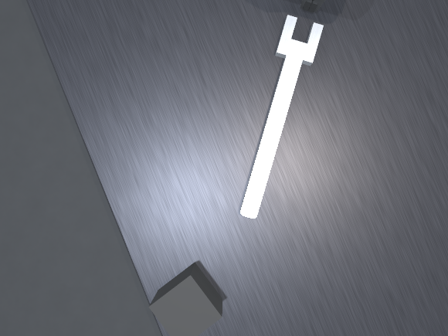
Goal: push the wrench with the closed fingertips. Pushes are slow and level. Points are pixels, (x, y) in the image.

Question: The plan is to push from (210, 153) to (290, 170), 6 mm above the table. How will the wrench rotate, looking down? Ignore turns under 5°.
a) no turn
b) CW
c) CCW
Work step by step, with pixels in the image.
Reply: In the image, it goes mostly right.
The center of mass is at (278, 109).
The push's line passes below the center of mass.
Pushing right, below the center of mass, turns it counterclockwise.
Answer: c
